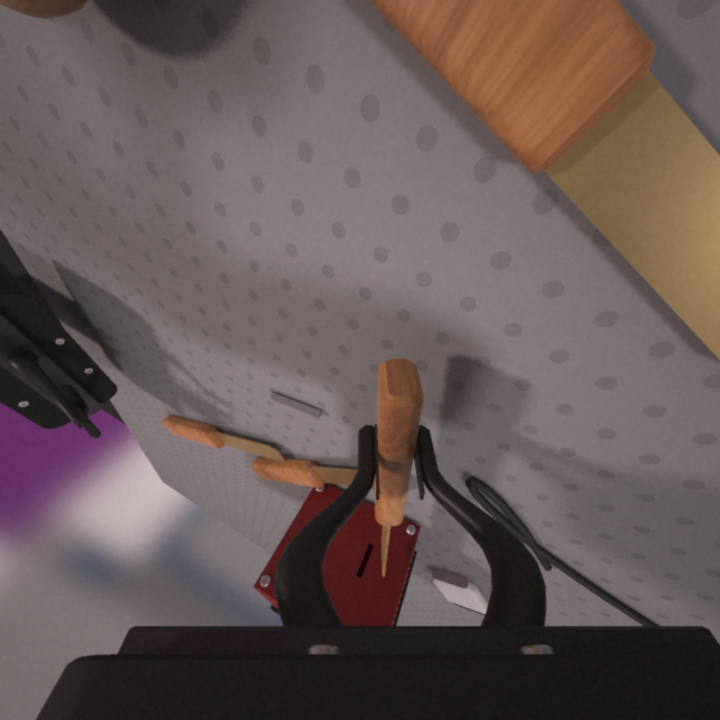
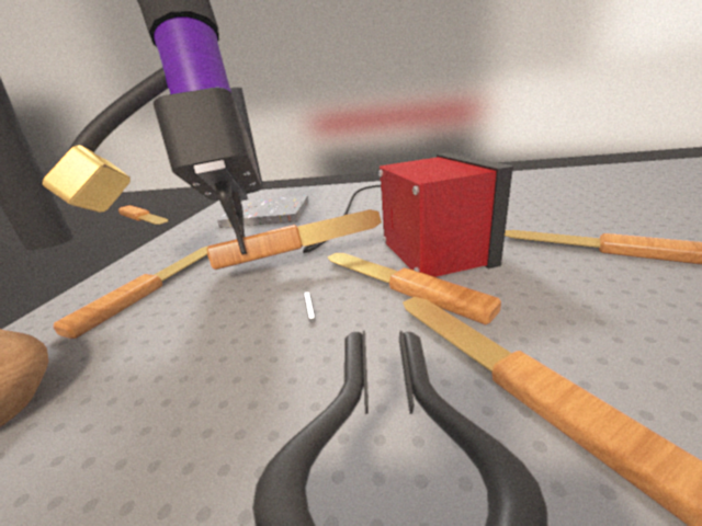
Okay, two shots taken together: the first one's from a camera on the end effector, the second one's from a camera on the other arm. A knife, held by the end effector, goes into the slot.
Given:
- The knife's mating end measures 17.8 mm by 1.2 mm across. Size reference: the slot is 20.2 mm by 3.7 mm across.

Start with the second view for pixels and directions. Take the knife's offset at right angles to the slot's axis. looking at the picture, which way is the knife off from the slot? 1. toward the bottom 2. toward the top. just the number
2

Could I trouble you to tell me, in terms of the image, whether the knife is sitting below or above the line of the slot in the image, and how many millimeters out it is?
Above, 2.9 mm

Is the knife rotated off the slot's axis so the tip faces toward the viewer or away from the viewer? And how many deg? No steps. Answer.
1° toward

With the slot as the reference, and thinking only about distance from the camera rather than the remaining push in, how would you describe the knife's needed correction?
Closer to the camera

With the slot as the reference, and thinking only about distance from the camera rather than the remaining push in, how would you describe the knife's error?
Further from the camera than the target

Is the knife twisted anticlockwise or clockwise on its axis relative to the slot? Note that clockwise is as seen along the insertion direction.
anticlockwise

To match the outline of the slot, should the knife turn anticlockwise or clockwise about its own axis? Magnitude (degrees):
25° clockwise

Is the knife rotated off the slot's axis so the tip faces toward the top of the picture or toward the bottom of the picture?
up

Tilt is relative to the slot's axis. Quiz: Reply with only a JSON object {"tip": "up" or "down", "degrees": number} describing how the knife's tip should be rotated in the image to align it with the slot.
{"tip": "down", "degrees": 3}

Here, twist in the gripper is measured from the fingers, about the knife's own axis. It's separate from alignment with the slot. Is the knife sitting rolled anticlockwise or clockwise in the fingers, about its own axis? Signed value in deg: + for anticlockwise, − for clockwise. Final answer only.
0
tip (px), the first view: [382, 563]
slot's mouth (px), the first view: [365, 559]
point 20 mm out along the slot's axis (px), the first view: [364, 549]
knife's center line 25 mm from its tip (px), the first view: [383, 547]
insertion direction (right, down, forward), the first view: [0.02, 0.75, 0.66]
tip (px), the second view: [380, 216]
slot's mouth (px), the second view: [391, 217]
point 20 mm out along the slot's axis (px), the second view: [370, 221]
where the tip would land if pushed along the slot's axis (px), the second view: [387, 215]
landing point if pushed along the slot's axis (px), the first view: [382, 566]

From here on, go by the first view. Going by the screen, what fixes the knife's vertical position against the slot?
Bring it higher

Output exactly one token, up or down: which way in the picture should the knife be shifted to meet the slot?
up
